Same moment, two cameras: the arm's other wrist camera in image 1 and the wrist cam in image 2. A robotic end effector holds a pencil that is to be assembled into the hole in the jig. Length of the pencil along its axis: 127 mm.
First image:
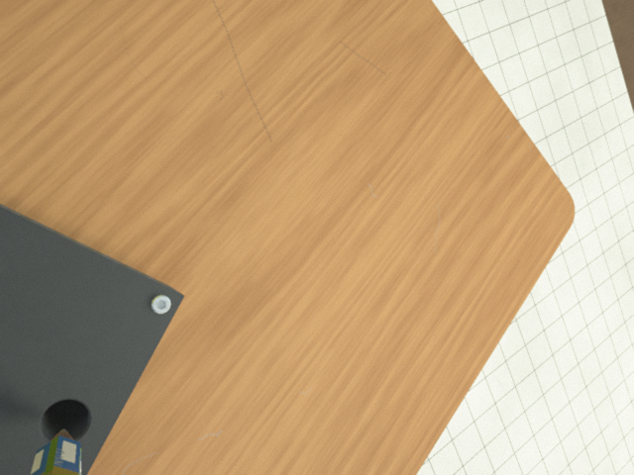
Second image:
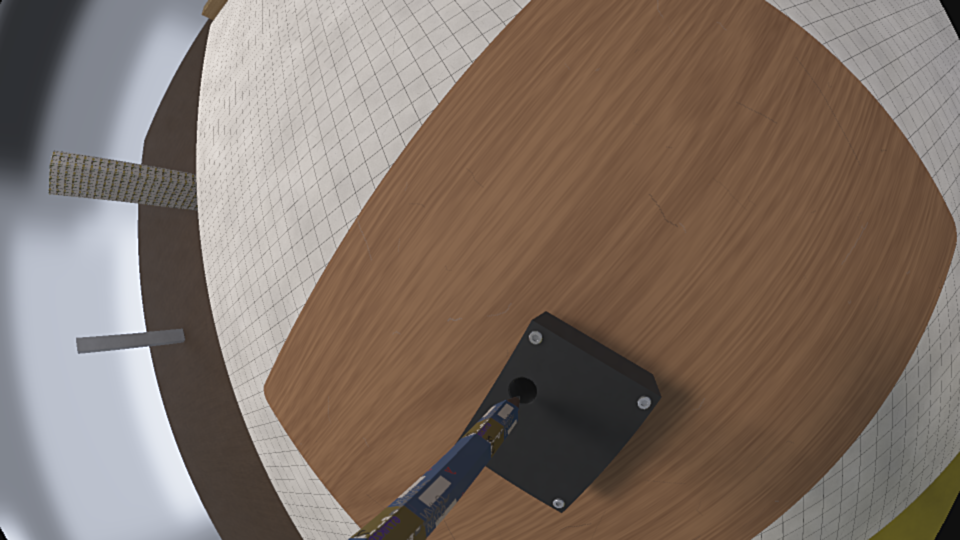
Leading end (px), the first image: [63, 431]
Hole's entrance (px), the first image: [65, 421]
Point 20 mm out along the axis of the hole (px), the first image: [61, 449]
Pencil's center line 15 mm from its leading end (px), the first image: [60, 453]
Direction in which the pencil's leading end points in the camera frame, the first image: [-0.43, 0.00, 0.90]
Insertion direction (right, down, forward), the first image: [-0.43, 0.00, 0.90]
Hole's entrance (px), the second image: [522, 391]
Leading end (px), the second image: [518, 397]
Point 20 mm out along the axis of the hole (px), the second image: [509, 407]
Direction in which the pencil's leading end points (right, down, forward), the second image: [0.40, 0.01, 0.92]
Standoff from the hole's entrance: 7.4 mm
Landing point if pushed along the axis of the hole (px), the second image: [523, 391]
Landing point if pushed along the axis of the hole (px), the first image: [65, 421]
